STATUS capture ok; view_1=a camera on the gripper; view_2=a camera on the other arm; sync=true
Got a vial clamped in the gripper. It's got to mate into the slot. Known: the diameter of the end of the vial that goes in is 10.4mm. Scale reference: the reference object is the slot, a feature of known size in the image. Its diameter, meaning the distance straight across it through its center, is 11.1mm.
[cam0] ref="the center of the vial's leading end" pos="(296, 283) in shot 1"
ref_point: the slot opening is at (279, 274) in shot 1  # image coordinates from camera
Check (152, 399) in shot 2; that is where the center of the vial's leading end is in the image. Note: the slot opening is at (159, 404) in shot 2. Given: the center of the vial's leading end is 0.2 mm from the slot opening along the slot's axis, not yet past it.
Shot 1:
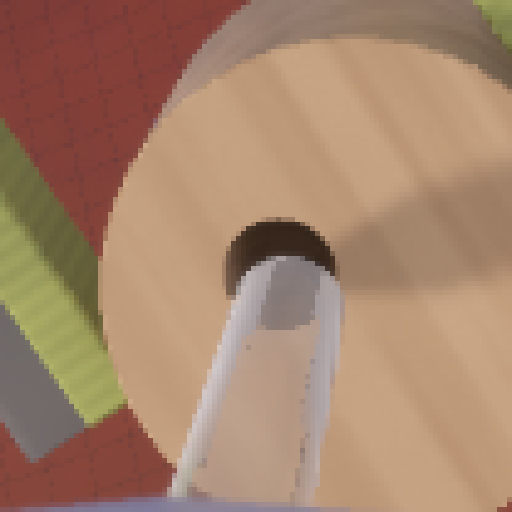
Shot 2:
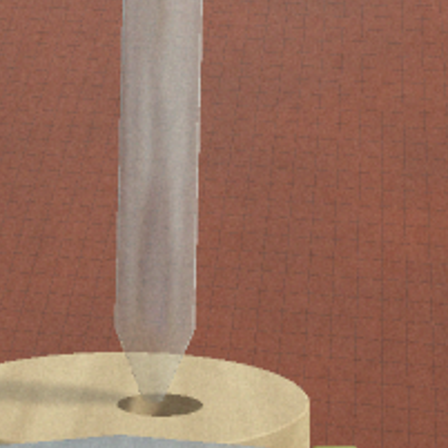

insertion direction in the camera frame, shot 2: [0.00, 1.00, 0.01]
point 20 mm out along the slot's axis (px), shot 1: (266, 331)
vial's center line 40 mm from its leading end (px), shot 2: (160, 93)
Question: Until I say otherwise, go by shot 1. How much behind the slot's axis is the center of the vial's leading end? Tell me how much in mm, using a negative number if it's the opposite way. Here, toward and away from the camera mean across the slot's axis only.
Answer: 0.4
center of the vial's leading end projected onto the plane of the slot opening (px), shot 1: (296, 282)
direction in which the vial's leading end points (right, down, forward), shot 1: [0.11, -0.08, 0.99]
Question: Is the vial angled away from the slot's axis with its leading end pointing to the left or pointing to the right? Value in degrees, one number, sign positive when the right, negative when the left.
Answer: 1
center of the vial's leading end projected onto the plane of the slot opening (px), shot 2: (152, 401)
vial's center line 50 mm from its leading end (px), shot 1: (251, 463)
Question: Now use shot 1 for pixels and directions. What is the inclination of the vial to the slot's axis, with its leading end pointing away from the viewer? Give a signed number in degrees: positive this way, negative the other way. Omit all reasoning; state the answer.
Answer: -1
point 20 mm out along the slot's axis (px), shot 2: (159, 250)
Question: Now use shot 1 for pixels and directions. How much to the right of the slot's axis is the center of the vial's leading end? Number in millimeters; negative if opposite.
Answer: 1.7
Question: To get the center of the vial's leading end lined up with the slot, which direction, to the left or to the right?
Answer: left
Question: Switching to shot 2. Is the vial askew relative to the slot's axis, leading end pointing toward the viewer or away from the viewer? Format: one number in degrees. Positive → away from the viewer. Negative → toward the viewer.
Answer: 0
